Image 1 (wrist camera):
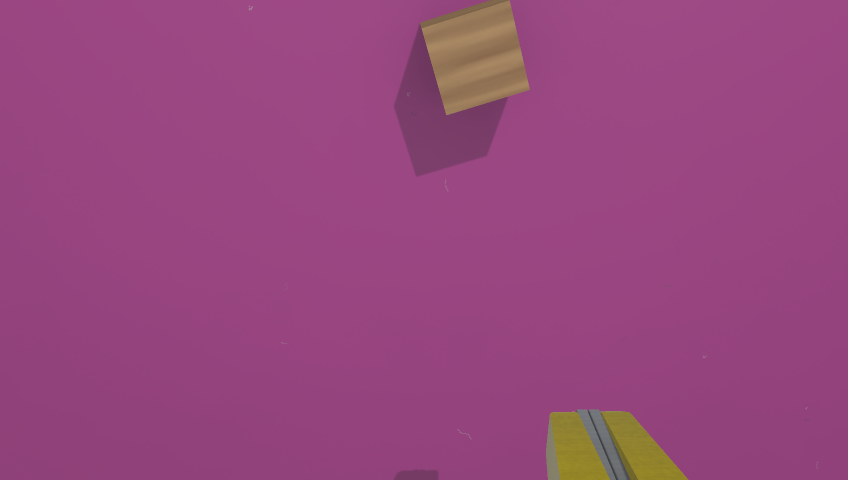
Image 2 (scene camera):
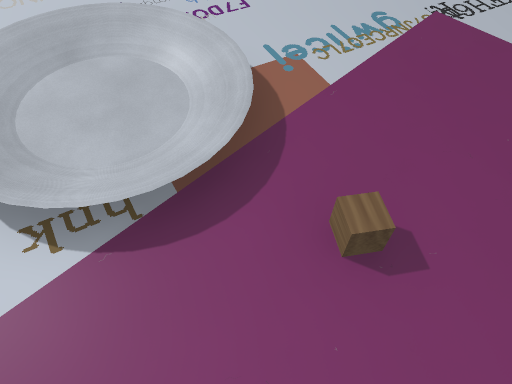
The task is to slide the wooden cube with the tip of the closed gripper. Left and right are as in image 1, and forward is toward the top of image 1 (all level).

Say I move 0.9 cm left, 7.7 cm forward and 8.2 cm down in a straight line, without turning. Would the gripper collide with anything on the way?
Yes
